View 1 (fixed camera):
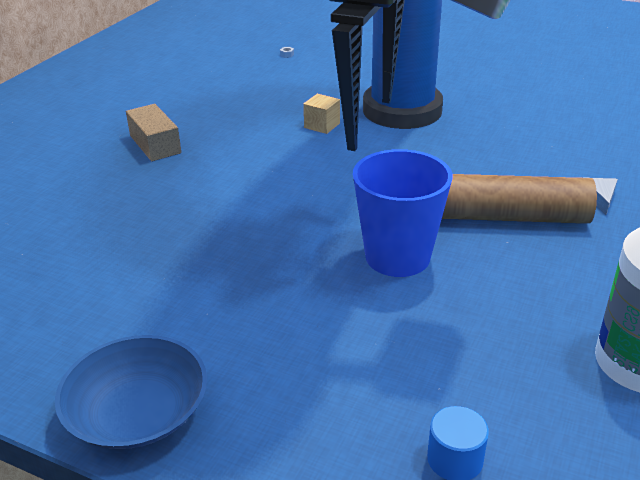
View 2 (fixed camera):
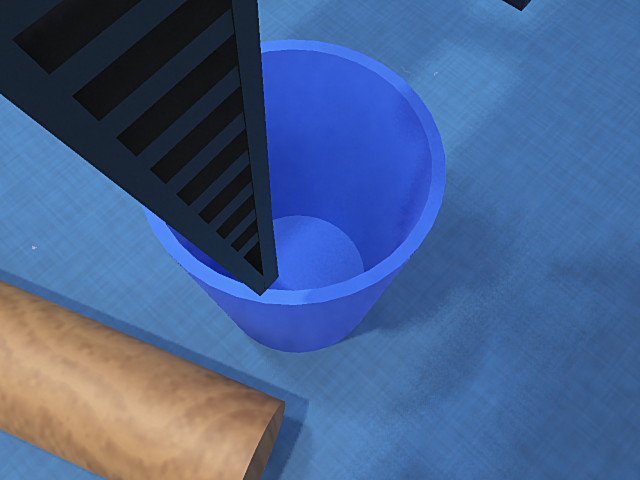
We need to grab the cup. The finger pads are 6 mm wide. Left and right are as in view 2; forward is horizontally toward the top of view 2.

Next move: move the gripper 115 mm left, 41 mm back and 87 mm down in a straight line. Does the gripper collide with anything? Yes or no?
Yes
